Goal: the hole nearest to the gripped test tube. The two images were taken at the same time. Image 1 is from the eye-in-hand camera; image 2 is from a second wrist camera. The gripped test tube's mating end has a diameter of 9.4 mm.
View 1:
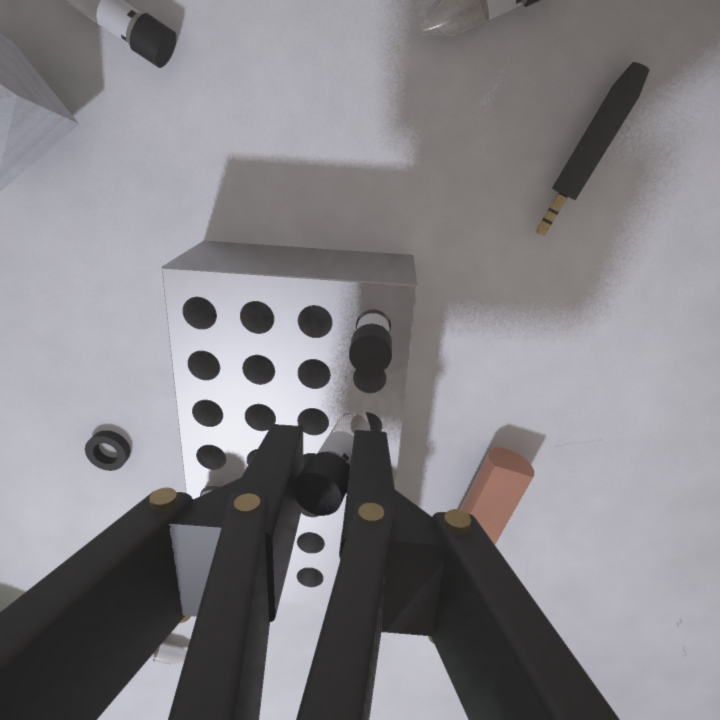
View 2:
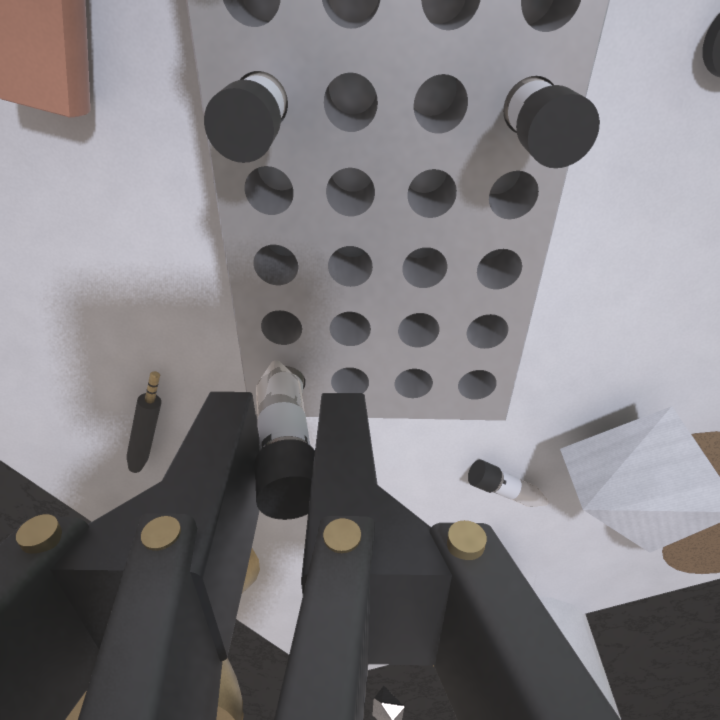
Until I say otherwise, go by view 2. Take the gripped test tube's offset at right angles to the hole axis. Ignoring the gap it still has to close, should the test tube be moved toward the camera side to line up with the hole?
No
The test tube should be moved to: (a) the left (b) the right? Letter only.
a
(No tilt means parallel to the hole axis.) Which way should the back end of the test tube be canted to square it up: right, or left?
It should be canted left.
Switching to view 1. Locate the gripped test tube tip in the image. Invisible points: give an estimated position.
(361, 413)
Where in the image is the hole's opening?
(369, 378)
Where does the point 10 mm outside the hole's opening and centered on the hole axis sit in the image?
(368, 393)
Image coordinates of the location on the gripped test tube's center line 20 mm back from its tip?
(340, 451)
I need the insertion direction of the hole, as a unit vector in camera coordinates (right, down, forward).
[0.06, -0.42, 0.91]
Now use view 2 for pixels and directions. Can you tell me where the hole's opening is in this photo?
(281, 328)
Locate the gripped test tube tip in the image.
(275, 364)
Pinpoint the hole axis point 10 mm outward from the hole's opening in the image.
(276, 350)
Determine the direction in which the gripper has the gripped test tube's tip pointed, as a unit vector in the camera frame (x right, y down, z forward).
[-0.19, -0.60, 0.78]
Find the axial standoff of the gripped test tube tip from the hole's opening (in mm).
18
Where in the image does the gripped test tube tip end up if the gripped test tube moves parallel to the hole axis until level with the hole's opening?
(286, 321)
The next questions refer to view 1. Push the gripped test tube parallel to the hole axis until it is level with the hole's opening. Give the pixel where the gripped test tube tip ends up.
(365, 383)
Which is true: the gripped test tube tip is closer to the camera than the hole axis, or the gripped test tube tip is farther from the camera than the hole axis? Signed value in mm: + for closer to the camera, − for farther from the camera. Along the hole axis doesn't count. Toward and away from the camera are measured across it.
-2
